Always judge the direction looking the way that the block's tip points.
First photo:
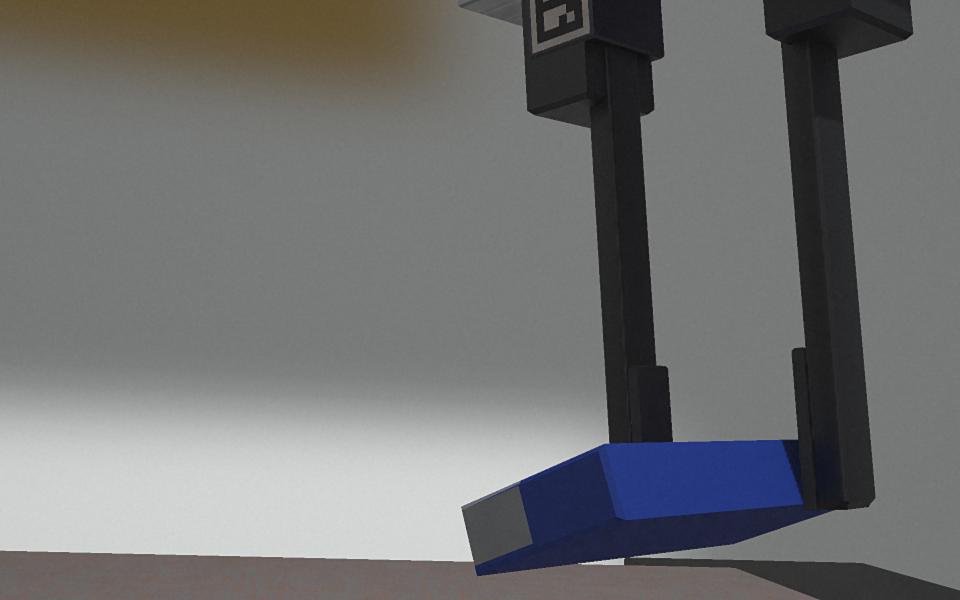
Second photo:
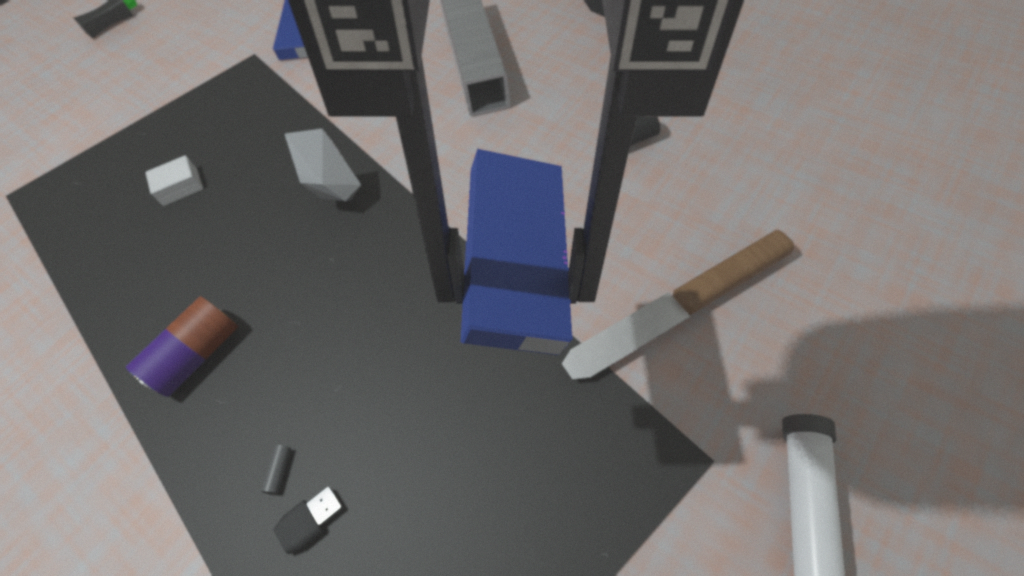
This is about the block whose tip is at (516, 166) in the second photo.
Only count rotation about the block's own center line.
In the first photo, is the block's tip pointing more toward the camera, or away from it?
toward
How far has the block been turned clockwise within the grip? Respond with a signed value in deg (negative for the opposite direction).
16.2
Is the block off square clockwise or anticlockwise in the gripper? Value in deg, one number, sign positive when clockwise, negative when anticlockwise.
16.2
